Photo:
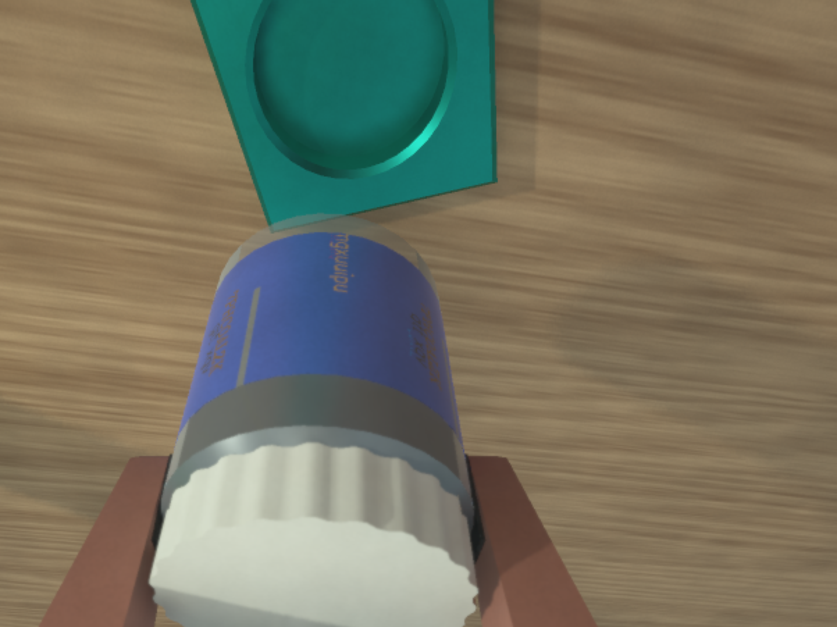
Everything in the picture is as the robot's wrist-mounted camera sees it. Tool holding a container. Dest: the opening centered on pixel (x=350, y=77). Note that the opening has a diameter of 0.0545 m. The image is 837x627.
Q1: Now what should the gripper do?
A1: Swing the container's rear end 2 deg to the right, pivoting on its leading end. Shift the container 8.8 mm to the right and 29.2 mm toward the viewer. Then guide it straight in.
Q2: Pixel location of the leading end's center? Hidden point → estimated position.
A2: x=326, y=311
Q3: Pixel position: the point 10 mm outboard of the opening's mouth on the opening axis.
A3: x=351, y=91
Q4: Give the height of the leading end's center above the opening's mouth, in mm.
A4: 65.5 mm
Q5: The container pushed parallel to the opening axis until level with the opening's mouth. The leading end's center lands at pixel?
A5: x=325, y=180
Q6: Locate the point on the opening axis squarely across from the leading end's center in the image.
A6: x=361, y=195
